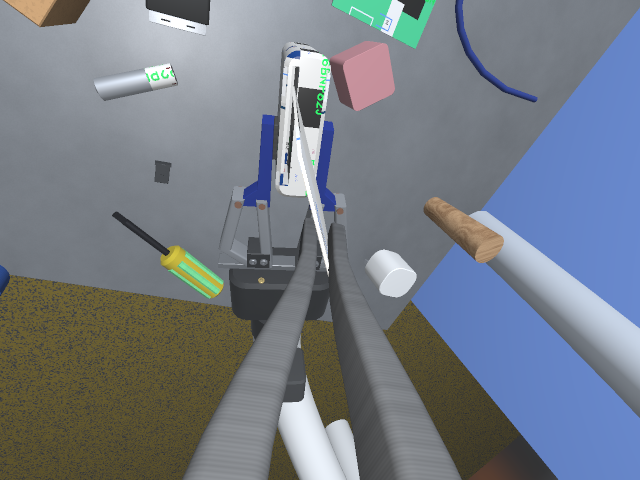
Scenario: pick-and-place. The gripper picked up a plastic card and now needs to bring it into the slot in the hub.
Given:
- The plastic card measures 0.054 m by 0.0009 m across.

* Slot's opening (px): (290, 131)
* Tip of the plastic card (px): (307, 148)
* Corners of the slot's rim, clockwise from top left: (292, 65), (299, 66), (288, 184), (282, 184)
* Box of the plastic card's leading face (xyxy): [292, 89, 319, 196]
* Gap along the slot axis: 11.4 mm
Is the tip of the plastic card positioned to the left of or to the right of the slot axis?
Right
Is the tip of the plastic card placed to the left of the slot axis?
No
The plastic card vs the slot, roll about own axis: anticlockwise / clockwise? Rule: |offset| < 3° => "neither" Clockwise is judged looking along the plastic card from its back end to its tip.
Anticlockwise
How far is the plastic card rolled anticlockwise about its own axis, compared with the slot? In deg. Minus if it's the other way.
20
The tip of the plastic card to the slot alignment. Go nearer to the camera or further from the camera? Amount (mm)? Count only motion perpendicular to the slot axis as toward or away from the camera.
Nearer, 6.0 mm
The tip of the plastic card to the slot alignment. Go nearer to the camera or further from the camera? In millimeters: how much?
Nearer, 6.0 mm
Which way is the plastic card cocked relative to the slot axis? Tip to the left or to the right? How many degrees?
Right, 1°
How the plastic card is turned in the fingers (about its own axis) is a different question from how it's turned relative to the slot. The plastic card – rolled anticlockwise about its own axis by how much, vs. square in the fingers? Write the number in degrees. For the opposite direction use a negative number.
25
